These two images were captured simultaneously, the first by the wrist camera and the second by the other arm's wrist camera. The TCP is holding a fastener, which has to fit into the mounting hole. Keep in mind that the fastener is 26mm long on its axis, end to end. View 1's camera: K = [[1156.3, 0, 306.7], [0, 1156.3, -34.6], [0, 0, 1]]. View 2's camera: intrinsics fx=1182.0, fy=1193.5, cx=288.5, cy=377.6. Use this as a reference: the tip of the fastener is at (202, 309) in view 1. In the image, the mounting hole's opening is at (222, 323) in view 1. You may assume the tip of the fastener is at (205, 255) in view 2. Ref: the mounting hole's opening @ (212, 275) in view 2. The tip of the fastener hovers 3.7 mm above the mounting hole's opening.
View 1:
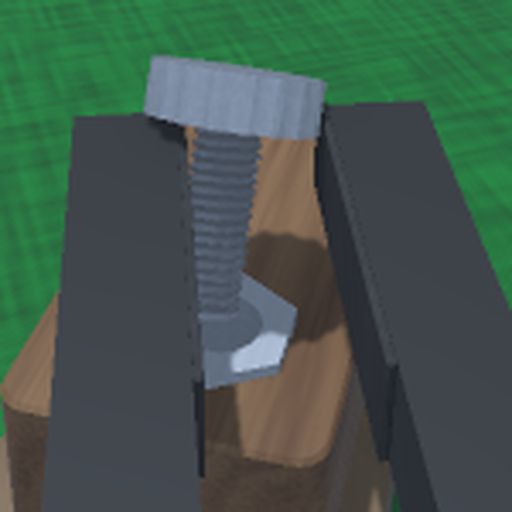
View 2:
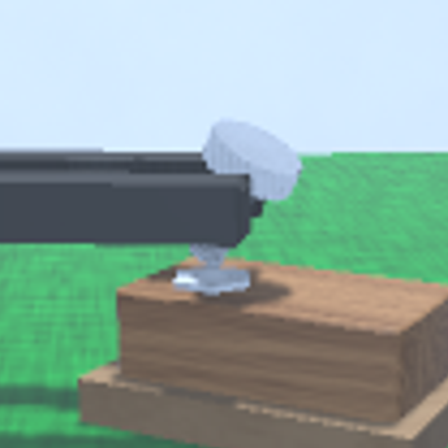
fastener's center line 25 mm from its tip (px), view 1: (237, 80)
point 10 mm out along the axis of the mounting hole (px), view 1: (222, 251)
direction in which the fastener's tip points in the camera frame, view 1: [-0.15, 0.99, -0.05]
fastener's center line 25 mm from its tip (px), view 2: (256, 151)
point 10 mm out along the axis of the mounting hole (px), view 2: (211, 227)
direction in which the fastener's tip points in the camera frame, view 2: [-0.43, 0.75, 0.50]
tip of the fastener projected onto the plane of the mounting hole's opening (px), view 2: (205, 272)
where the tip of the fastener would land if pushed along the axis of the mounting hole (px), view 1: (202, 335)
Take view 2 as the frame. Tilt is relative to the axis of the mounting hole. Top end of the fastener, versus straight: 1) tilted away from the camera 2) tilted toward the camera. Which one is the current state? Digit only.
2
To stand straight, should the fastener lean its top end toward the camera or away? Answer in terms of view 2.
away
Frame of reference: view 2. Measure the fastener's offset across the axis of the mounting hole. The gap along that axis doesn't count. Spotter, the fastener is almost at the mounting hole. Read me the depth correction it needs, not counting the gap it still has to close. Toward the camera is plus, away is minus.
+2.5 mm
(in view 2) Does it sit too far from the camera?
Yes.
